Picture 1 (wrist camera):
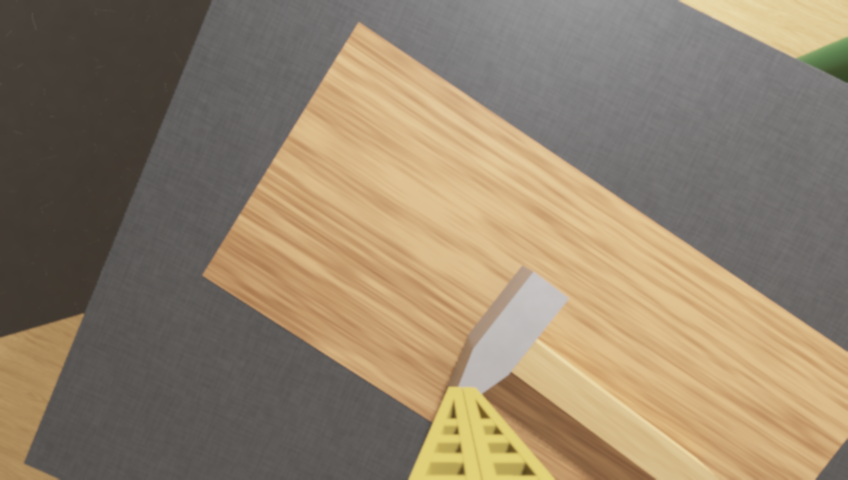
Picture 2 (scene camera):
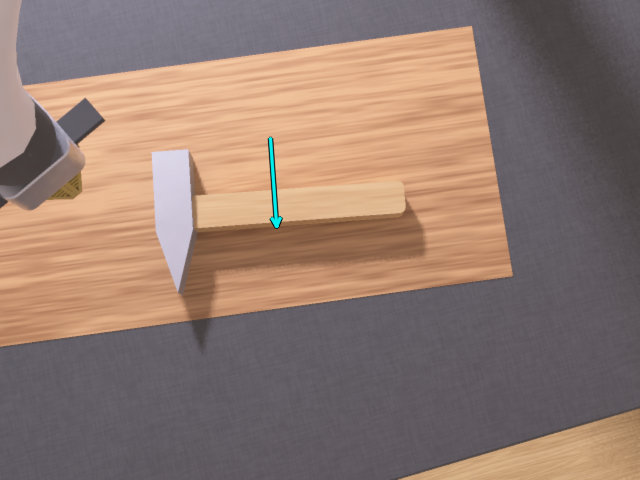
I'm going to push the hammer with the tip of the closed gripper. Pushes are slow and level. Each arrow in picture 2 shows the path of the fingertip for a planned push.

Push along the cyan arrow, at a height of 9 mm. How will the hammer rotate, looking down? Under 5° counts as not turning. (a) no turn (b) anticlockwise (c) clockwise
c
